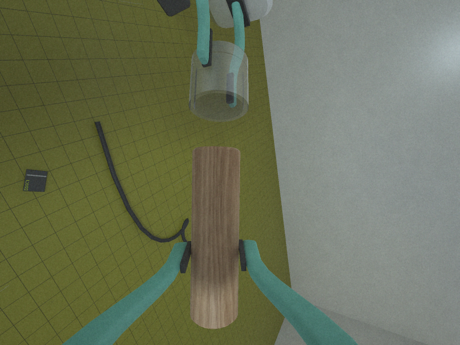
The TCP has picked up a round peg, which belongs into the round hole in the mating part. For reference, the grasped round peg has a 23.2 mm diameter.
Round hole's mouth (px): x=218, y=107
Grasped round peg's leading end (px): x=216, y=148
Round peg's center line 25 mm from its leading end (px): x=215, y=200
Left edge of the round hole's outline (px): x=193, y=106
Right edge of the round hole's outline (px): x=243, y=108
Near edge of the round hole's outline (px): x=219, y=93
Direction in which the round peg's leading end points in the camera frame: [0.01, -1.00, 0.00]
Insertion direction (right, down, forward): [0.01, -0.97, 0.25]
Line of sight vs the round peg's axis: 84 degrees
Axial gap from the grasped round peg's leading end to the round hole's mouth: 25.4 mm
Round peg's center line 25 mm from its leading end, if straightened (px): x=215, y=199
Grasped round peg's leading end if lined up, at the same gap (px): x=217, y=152
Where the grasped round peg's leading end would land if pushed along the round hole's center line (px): x=217, y=102
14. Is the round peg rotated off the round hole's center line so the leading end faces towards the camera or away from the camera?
Towards
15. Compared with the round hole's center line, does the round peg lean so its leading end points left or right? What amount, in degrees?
1 degree left
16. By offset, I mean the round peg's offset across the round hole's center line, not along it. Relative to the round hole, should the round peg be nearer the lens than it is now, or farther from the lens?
Farther
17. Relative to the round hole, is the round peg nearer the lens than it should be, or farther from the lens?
Nearer
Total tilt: 14 degrees
